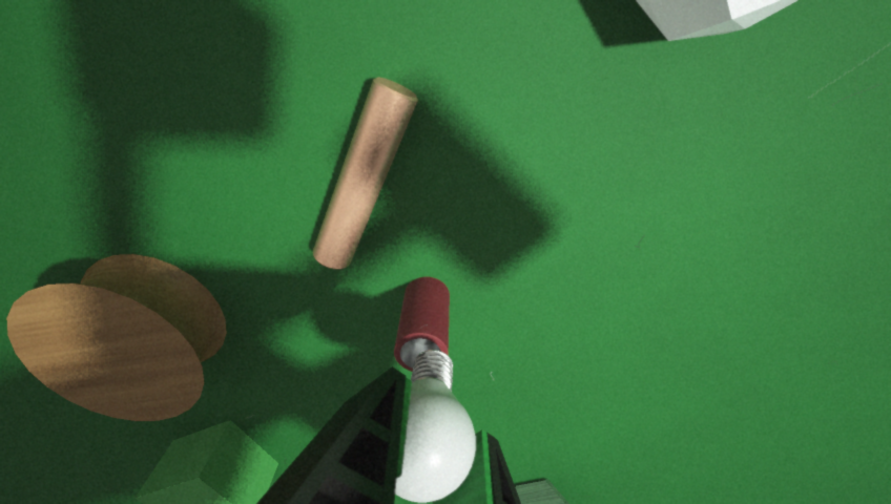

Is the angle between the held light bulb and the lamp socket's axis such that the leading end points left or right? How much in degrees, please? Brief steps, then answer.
Leading end at (433, 364)
30 mm back along its center line: (422, 453)
If it were straight, that would be at (427, 457)
The difference has a component of 5.6 px left
At about 4.24 px/mm, that's 5.6 / 4.24 = 1.3 mm
Its tail end leans asin(1.3 / 30) = 2° that way, so its leading end points right
So: Right, 2 degrees
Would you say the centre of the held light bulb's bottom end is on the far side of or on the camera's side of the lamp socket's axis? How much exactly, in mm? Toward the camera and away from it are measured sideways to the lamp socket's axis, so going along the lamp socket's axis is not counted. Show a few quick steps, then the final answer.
Leading end at (433, 364), lamp socket at (421, 354)
Gap along the axis ≈ 8.8 mm
Pushed straight in, it lands at (434, 343)
Its miss has a component of 11.9 px towards the camera
Scale that way ≈ 2.33 px/mm
Offset = 11.9 / 2.33 = 5.1 mm
So: Camera's side, 5.1 mm
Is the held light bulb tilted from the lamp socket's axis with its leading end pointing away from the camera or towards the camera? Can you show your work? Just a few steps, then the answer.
If it were straight, the held light bulb would be seen about 45° from end-on
It's seen about 43° from end-on
Its tail end leans 45 - 43 = 2° towards the camera, so its leading end points away from the camera
So: Away
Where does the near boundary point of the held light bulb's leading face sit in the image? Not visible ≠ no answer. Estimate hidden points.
(435, 349)
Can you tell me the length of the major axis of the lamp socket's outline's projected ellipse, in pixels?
42 px
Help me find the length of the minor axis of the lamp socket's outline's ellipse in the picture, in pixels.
31 px
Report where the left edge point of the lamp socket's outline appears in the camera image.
(400, 353)
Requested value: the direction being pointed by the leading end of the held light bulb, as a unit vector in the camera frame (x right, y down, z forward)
[0.07, -0.45, 0.89]
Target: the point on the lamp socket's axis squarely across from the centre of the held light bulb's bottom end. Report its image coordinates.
(418, 375)
